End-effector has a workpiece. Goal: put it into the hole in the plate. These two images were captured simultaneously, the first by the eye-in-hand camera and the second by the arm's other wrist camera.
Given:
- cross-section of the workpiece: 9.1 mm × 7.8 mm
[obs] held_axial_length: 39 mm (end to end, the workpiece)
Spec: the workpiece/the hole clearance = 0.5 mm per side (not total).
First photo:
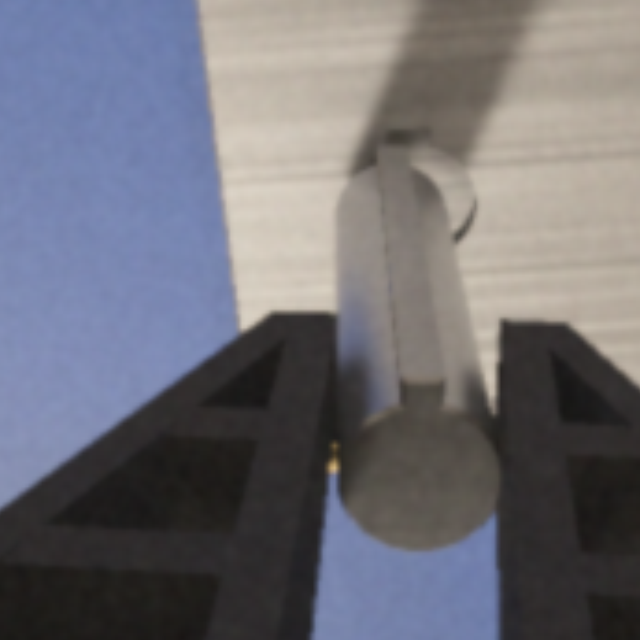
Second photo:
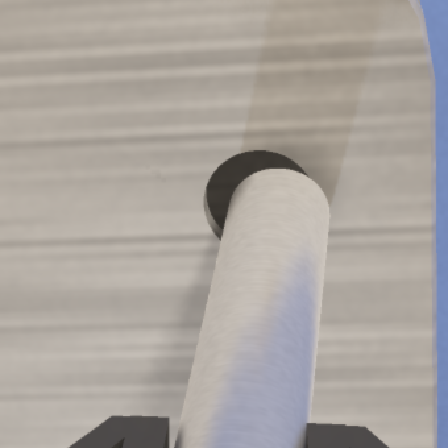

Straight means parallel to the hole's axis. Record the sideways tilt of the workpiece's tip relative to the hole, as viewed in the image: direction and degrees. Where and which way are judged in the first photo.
Left, 2°
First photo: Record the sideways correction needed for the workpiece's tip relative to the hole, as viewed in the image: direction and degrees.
Right, 2°
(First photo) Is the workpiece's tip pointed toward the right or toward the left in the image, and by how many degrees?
Toward the left, 2°
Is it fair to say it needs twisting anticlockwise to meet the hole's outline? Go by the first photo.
Yes
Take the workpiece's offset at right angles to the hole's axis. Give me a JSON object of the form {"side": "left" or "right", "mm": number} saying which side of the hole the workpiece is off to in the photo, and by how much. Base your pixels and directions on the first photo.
{"side": "left", "mm": 1.6}
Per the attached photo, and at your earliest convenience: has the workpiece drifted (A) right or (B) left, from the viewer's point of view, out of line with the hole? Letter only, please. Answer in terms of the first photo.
B
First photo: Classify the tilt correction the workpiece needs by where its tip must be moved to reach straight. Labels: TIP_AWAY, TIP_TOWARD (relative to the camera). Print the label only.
TIP_TOWARD
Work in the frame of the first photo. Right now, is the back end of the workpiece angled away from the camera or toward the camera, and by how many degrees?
Toward the camera, 7 degrees
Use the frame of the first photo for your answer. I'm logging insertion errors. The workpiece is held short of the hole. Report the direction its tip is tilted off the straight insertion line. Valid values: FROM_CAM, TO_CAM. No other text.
FROM_CAM
